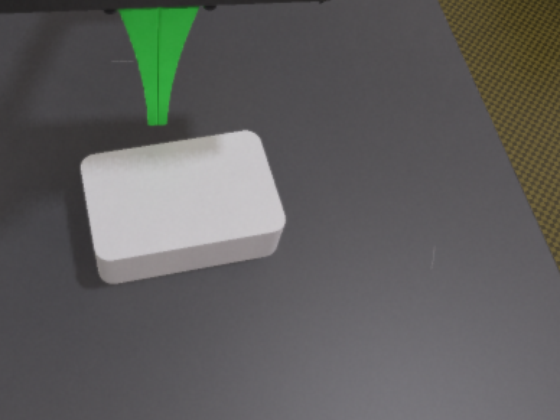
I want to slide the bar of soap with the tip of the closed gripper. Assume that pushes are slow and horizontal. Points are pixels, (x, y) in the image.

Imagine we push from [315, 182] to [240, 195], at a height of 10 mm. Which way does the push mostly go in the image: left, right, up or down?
left

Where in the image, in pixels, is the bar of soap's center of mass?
[180, 205]

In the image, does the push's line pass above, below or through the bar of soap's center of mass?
Through it

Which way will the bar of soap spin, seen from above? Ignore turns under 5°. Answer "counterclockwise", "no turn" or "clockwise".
no turn
